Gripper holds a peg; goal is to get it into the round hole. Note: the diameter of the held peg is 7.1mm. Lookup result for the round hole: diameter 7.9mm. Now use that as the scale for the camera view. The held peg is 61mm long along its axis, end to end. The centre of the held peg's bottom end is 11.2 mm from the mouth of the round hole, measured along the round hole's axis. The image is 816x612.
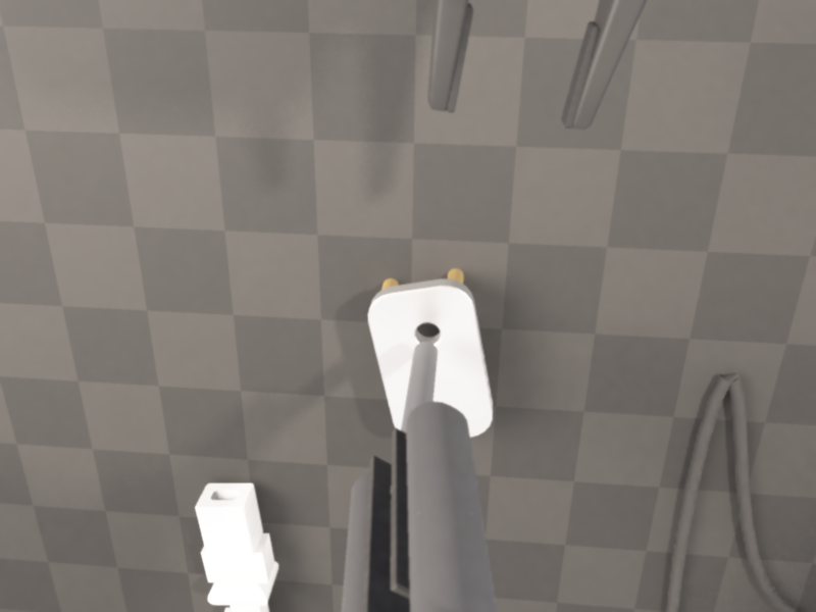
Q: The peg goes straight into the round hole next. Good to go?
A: Yes. It's lined up and straight, so slide it straight in.
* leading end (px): (425, 352)
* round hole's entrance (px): (427, 334)
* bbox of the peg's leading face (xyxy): [413, 341, 438, 363]
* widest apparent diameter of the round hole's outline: 26 px
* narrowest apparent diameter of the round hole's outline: 23 px
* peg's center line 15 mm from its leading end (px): (422, 379)
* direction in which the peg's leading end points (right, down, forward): [0.09, -0.42, 0.90]
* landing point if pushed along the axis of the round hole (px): (428, 334)
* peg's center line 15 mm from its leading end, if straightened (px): (422, 379)
